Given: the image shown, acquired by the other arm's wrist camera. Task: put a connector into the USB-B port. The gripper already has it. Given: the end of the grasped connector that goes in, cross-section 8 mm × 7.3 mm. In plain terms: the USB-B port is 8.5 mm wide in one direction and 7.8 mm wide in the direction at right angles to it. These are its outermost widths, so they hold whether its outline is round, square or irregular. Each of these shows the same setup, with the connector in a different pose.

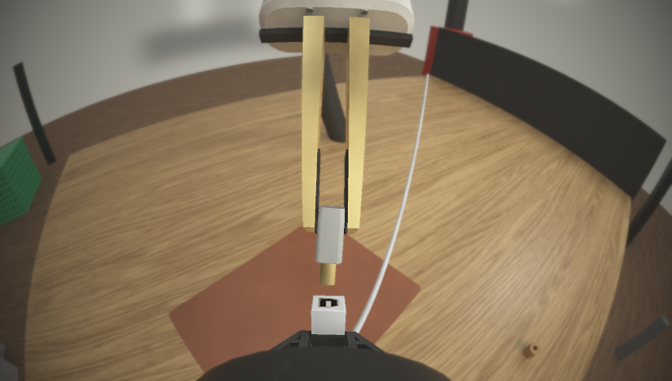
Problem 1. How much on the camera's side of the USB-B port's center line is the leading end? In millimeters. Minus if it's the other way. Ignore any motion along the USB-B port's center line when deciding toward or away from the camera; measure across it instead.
-12
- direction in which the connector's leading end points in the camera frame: [-0.07, 1.00, 0.02]

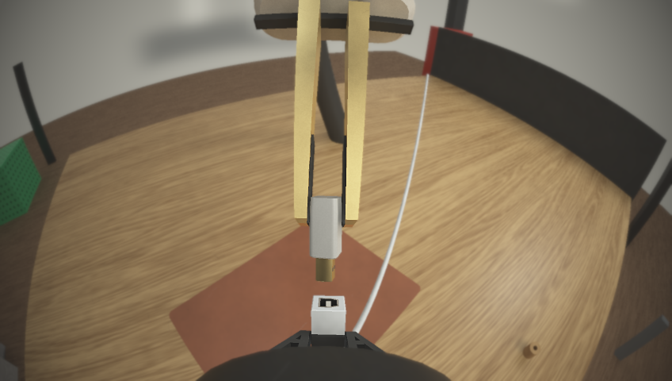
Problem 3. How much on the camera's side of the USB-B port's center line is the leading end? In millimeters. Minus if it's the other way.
-3
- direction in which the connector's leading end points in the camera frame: [-0.01, 1.00, 0.05]

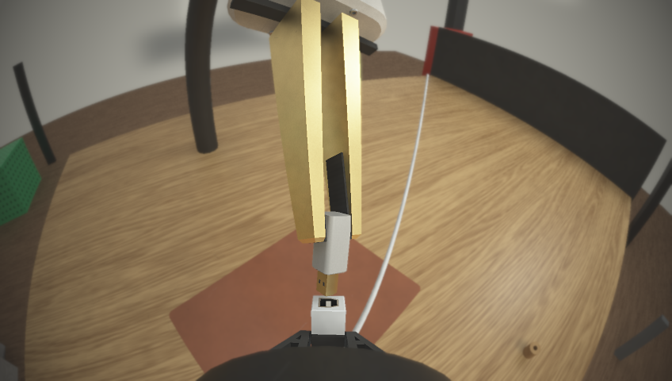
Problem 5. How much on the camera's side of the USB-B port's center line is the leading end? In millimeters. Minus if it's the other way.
-5
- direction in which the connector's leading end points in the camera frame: [-0.09, 0.99, 0.06]

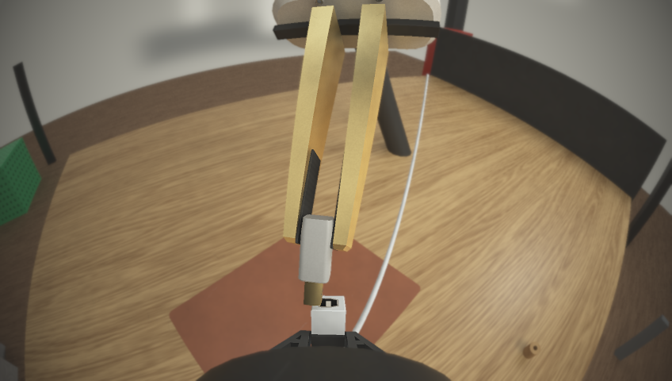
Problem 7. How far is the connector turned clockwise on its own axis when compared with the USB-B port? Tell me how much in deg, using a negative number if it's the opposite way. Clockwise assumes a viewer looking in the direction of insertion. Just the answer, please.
5
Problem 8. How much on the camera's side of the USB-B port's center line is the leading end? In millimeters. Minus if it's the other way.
6
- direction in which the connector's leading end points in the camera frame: [-0.08, 1.00, 0.04]

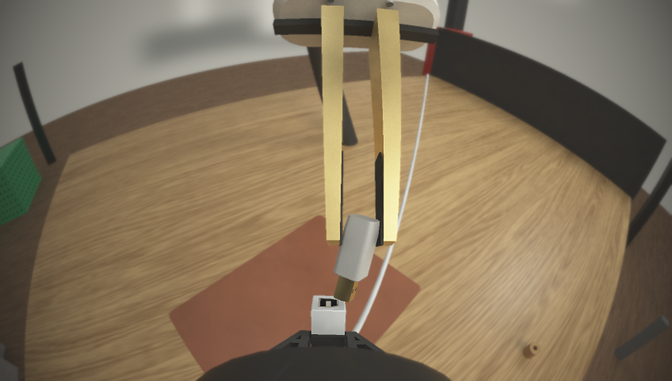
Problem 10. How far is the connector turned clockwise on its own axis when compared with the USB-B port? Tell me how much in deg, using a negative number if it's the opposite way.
29
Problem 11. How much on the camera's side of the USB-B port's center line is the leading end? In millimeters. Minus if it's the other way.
2
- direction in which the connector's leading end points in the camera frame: [-0.23, 0.97, 0.05]

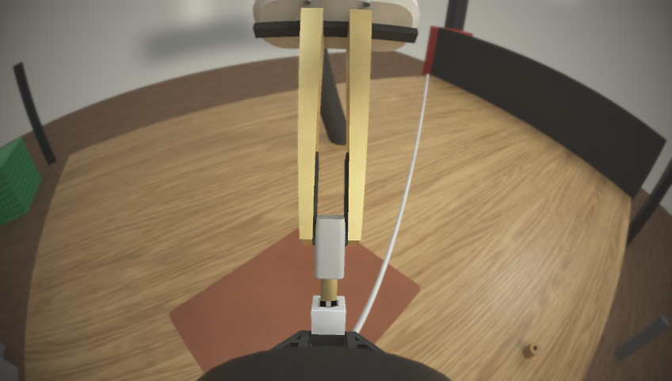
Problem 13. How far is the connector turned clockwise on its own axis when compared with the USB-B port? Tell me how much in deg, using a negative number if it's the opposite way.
0
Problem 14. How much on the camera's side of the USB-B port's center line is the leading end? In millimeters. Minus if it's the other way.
0
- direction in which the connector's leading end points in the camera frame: [-0.03, 1.00, 0.06]

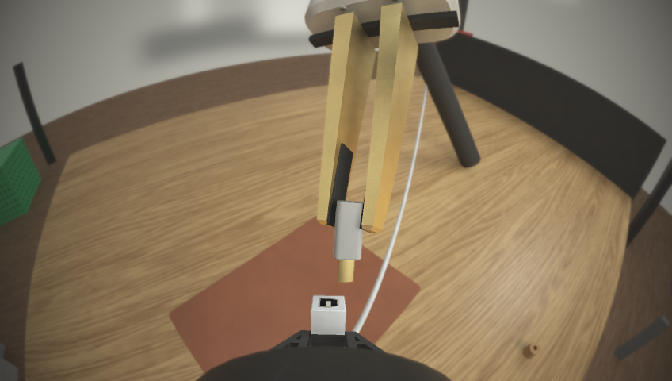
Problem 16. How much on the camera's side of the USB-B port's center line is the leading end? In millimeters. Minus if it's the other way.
-9
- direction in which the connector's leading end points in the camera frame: [-0.06, 1.00, 0.03]

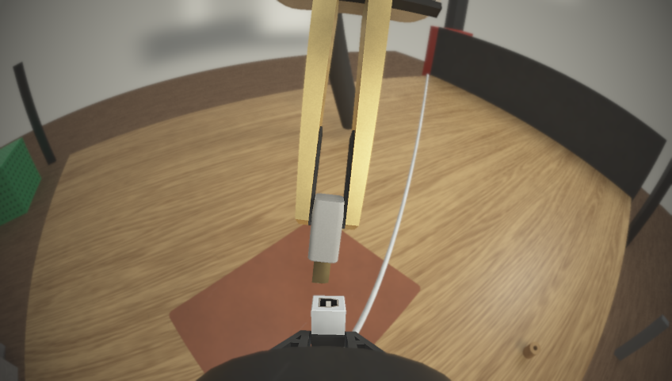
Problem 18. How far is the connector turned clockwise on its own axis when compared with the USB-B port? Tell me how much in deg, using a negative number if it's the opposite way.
0
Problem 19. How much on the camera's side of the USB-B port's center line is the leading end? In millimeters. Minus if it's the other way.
0
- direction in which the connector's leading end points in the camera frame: [-0.12, 0.97, 0.20]
